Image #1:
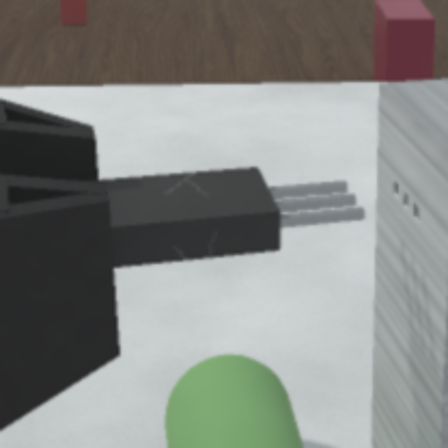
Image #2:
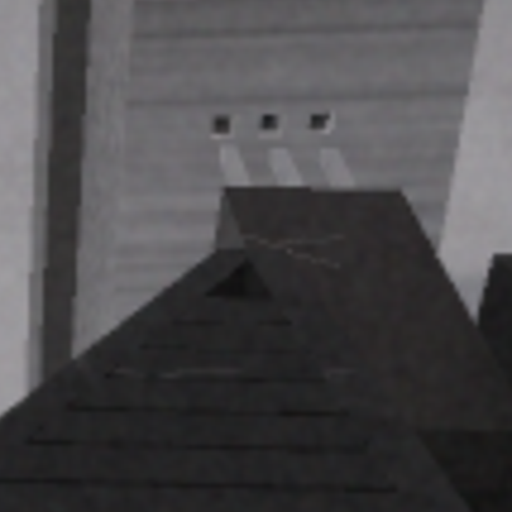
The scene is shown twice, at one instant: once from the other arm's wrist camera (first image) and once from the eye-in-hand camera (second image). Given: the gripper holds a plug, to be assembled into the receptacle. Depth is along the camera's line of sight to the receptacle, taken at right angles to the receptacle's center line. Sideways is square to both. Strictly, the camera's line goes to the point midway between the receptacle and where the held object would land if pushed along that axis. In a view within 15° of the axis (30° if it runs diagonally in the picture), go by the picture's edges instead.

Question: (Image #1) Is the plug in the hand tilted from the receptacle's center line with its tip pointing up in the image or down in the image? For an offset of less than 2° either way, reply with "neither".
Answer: neither
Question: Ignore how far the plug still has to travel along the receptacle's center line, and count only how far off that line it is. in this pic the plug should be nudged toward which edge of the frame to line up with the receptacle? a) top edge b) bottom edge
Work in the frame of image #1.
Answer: b
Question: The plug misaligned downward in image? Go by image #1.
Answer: No
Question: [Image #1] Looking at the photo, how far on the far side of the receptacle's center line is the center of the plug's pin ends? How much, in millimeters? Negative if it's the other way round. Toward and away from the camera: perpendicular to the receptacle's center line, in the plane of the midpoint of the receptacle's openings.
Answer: 0.6
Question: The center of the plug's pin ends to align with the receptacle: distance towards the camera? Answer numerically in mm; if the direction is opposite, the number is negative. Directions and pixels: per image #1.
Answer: 0.6
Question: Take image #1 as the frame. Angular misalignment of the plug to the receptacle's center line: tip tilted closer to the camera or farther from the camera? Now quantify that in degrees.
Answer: Closer, 1.0°
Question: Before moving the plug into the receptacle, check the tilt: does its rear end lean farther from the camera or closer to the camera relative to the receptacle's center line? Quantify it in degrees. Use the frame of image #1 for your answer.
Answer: Farther, 1.0°
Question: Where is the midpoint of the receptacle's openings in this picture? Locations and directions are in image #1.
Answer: (405, 200)
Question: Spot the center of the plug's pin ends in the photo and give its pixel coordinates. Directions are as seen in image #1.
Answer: (354, 199)
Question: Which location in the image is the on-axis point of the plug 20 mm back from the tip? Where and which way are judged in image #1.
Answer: (165, 217)
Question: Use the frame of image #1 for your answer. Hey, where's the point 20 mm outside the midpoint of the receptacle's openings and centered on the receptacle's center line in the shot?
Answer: (221, 218)
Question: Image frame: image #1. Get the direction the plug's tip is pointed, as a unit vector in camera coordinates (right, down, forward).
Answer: [0.94, -0.09, 0.34]
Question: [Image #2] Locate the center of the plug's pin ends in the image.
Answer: (277, 154)
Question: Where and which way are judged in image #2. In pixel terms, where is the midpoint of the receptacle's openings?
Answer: (271, 125)
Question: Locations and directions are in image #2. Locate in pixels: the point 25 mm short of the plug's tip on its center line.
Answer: (362, 345)
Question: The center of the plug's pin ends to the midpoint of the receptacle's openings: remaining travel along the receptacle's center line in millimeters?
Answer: 5.5 mm
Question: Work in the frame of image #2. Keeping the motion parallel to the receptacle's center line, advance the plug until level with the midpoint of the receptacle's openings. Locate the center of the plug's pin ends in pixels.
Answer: (261, 120)
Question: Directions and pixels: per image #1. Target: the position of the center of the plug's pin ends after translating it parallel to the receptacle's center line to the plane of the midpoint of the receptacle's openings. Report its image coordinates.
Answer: (403, 194)
